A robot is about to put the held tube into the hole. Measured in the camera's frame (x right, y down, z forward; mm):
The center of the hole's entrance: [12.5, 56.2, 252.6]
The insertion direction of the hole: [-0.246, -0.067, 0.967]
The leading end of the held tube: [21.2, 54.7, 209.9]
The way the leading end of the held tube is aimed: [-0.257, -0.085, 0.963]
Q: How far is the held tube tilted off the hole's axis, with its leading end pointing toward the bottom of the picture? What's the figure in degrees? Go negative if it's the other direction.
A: -1

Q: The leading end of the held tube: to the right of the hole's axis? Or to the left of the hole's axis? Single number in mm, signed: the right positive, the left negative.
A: -2.1

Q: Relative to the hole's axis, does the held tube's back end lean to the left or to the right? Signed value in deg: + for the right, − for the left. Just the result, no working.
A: 1

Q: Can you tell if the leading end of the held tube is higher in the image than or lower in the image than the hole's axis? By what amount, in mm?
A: 4.5 mm higher
